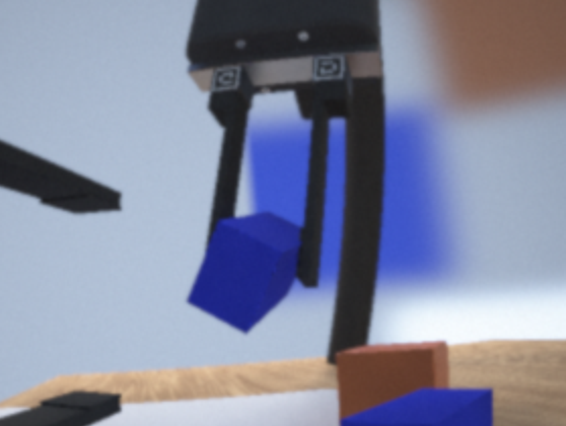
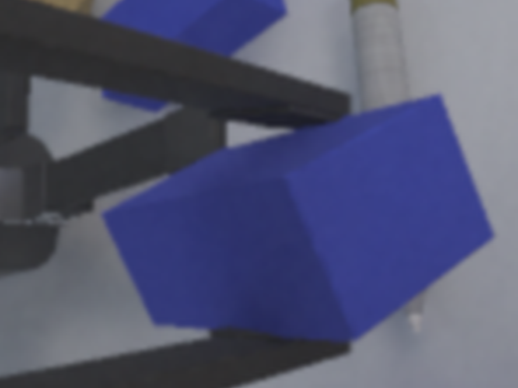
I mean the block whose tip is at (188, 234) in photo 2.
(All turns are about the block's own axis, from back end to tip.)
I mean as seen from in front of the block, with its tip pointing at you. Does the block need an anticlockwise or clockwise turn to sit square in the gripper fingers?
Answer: anticlockwise

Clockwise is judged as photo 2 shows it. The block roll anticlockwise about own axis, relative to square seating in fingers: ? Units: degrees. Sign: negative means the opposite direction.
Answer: 26.0

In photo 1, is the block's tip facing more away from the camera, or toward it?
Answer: toward
